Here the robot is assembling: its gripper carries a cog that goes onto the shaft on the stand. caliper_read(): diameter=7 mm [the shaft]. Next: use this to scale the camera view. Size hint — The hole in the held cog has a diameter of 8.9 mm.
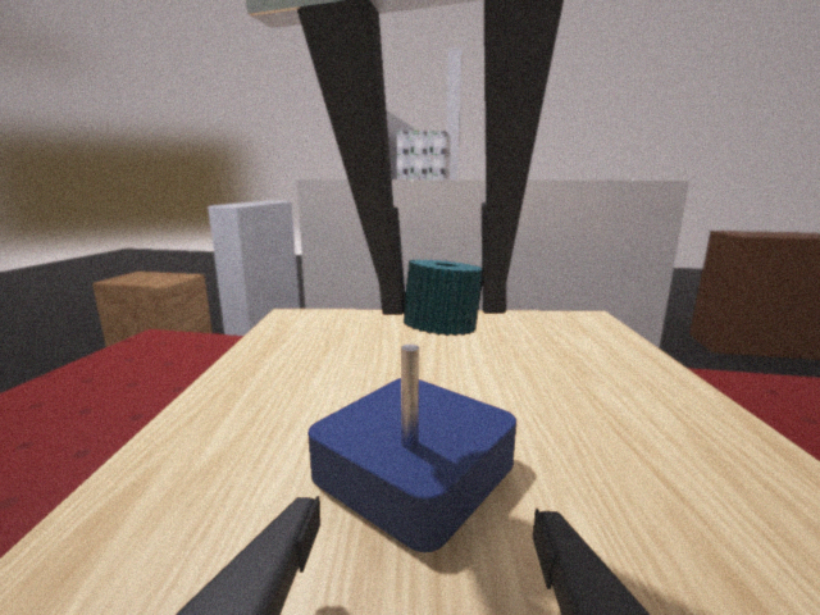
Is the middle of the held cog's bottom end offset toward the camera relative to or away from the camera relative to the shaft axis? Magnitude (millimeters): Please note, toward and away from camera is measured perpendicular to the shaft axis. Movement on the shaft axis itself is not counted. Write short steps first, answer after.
Leading end at (439, 325), shaft at (410, 347)
Gap along the axis ≈ 9.0 mm
Pushed straight on, it lands at (438, 348)
Its miss has a component of 0.2 px toward the camera
Scale that way ≈ 1.0 px/mm
Offset = 0.2 / 1.0 = 0.2 mm
Answer: 0.2 mm toward

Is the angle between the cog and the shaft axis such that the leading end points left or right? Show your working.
Leading end at (439, 325)
20 mm back along its center line: (445, 271)
If it were straight, that would be at (440, 272)
The difference has a component of 5.0 px right
At about 2.8 px/mm, that's 5.0 / 2.8 = 1.8 mm
Its tail end leans asin(1.8 / 20) = 5° that way, so its leading end points left
Answer: left

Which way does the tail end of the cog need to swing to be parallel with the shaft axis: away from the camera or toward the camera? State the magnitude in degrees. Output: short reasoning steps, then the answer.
If it were straight, the cog would be seen about 71° from end-on
It's seen about 75° from end-on
Its tail end leans 75 - 71 = 4° away from the camera, so its leading end points toward the camera
Answer: 4° toward
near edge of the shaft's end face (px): (409, 350)
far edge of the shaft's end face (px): (410, 343)
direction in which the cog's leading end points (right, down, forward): [-0.09, 0.97, 0.22]
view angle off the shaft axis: 68°
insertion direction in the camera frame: [0.00, 0.96, 0.29]
